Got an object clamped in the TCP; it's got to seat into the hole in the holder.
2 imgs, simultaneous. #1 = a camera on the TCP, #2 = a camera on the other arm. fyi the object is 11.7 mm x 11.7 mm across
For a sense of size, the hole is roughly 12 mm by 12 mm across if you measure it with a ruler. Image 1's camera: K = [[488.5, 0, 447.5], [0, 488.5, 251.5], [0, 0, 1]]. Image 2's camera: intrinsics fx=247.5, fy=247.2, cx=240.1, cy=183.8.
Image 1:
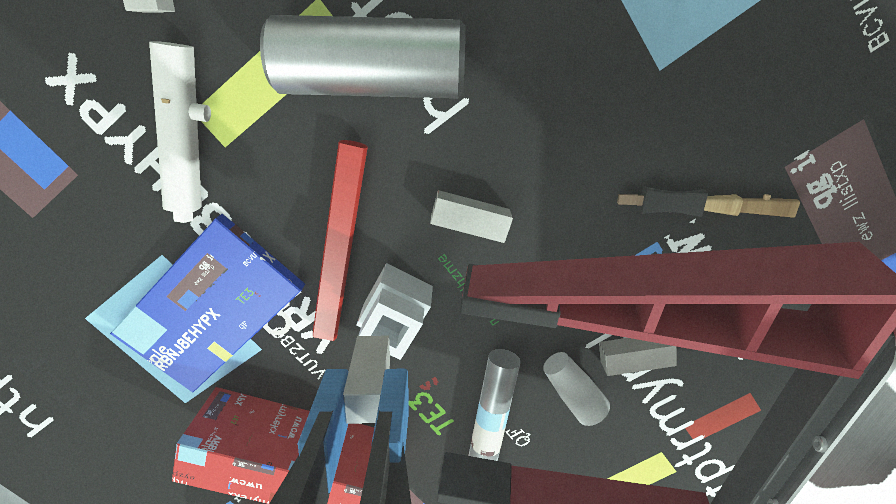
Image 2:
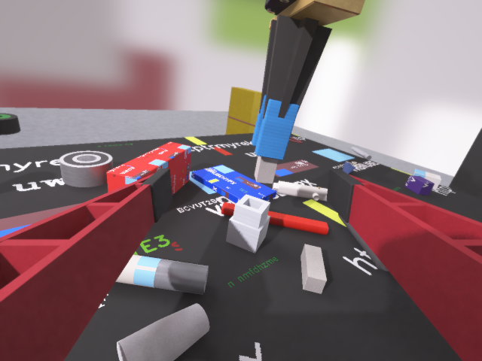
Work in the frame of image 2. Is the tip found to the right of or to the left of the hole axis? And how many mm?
right, 4 mm
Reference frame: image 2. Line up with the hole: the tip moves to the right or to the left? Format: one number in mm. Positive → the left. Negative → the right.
4
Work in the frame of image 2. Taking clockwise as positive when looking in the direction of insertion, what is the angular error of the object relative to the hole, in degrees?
-28°
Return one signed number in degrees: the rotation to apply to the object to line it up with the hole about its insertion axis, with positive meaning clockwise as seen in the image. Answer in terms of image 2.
28
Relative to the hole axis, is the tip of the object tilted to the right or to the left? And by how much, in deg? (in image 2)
0°
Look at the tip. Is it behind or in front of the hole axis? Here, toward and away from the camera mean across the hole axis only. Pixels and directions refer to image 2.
behind
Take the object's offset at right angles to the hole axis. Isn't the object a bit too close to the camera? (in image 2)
No
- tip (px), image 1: (374, 348)
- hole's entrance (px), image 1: (389, 331)
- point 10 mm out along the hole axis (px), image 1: (386, 345)
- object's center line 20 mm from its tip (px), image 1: (367, 383)
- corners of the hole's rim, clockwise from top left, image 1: (382, 314), (409, 327), (396, 348), (370, 336)
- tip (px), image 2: (263, 179)
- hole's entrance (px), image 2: (253, 203)
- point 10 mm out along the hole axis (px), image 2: (255, 191)
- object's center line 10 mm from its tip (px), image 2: (265, 166)
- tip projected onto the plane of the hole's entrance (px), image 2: (258, 201)
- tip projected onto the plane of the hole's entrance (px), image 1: (380, 322)
